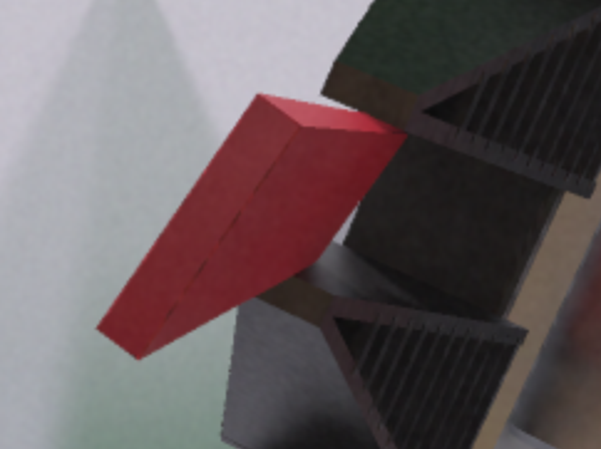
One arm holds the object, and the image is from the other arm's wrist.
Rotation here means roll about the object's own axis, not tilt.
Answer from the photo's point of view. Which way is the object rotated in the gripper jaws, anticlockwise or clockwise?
Clockwise
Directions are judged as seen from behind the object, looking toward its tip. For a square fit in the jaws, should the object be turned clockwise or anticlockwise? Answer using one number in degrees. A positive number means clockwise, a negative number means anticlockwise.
13
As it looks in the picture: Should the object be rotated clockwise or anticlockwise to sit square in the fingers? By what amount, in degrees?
Anticlockwise, 13 degrees
